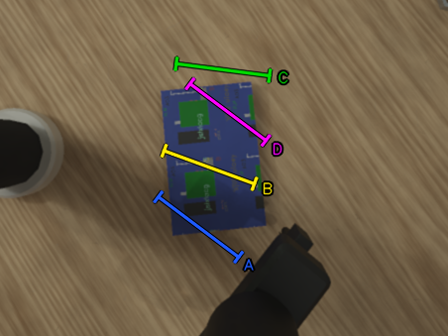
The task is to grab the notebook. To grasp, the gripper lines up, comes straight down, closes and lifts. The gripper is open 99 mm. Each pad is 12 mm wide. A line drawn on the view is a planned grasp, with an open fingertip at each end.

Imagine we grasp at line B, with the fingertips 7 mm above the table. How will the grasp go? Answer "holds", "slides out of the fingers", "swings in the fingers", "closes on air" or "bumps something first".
bumps something first
